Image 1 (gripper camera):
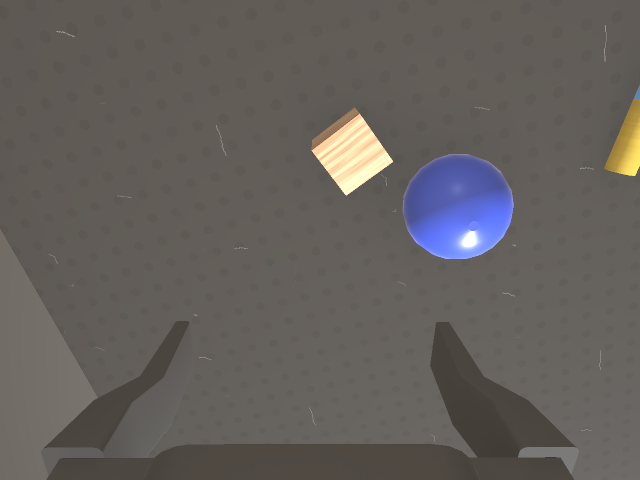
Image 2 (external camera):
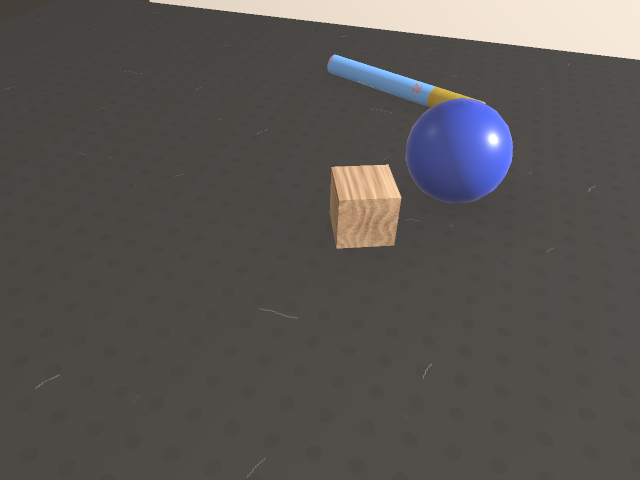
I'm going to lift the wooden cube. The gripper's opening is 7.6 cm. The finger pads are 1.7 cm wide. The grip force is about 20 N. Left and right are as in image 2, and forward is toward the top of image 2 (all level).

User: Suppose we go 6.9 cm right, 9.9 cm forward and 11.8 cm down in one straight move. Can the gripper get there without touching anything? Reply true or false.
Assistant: false
